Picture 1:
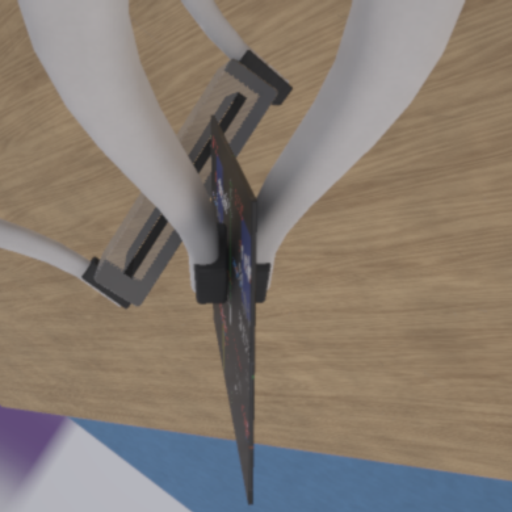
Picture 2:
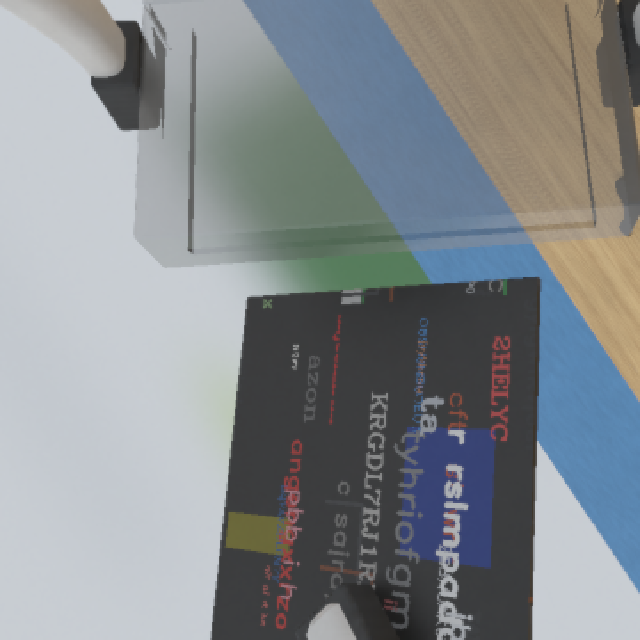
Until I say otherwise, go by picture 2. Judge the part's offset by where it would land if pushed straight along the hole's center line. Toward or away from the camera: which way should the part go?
Toward the camera
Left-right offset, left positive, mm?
2.2 mm
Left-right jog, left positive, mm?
-2.2 mm
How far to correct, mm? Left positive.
-2.2 mm
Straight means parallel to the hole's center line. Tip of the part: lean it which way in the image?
Left
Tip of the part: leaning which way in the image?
Right
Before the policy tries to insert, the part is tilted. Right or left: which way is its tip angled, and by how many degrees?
Right, 7 degrees
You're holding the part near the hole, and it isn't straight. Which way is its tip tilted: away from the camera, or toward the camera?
toward
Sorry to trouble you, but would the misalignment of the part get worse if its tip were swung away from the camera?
No
